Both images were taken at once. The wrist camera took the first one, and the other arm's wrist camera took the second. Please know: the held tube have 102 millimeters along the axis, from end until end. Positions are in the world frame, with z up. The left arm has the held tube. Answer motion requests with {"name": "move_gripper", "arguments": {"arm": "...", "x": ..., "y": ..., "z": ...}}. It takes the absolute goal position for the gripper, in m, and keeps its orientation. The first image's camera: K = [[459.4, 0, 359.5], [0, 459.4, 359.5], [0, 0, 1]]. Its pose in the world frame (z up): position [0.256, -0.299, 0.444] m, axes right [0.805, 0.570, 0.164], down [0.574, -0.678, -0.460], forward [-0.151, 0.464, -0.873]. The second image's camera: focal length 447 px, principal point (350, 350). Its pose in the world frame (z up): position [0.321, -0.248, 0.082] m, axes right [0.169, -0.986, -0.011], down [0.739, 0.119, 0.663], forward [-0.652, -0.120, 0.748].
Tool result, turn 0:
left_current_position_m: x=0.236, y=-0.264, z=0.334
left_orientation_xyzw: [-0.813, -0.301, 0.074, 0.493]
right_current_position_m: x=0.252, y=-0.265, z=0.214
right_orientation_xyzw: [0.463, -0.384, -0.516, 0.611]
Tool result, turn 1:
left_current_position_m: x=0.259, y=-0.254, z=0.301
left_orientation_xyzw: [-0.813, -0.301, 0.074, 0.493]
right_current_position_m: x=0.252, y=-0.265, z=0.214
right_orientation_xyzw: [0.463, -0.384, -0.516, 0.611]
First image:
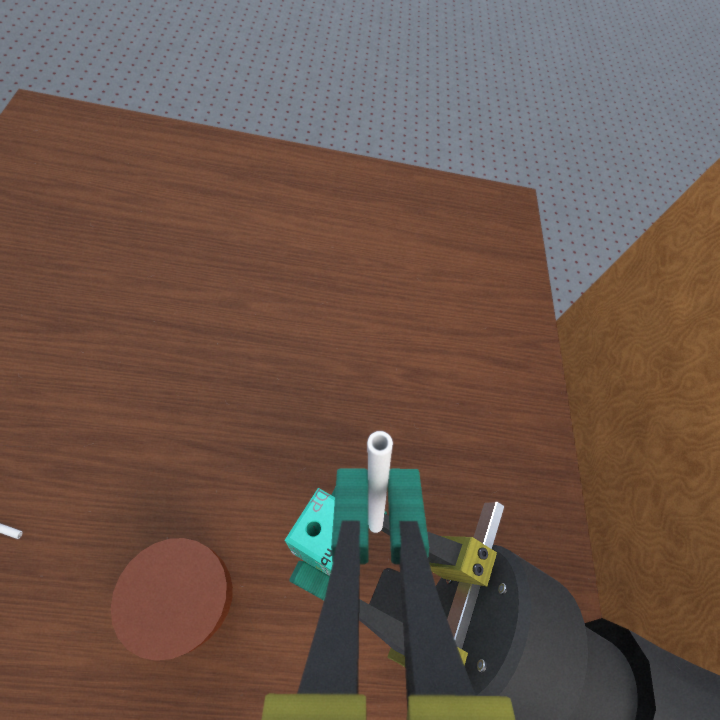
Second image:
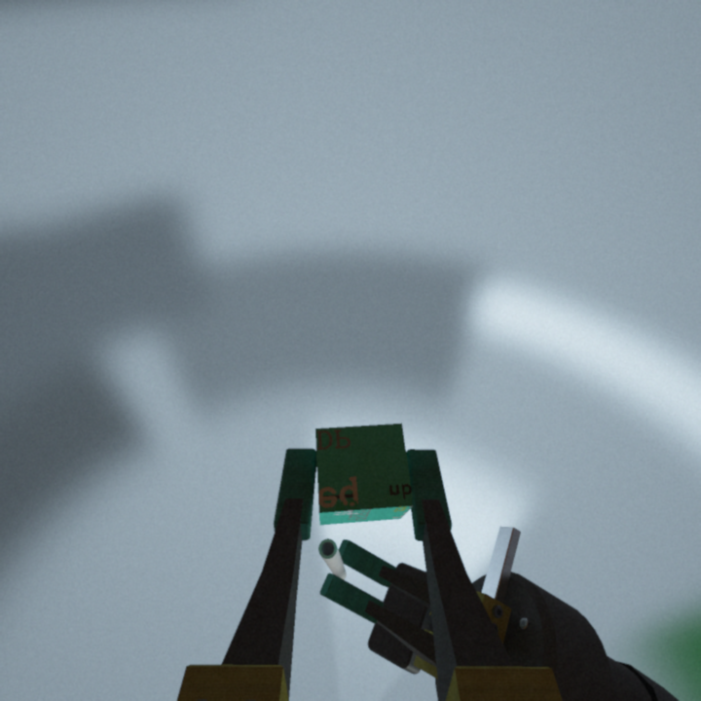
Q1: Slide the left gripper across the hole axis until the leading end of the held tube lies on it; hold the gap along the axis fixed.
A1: {"name": "move_gripper", "arguments": {"arm": "left", "x": 0.238, "y": -0.271, "z": 0.296}}

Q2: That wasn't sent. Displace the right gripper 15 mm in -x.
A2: {"name": "move_gripper", "arguments": {"arm": "right", "x": 0.237, "y": -0.265, "z": 0.214}}

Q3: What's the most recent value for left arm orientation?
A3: [-0.813, -0.301, 0.074, 0.493]
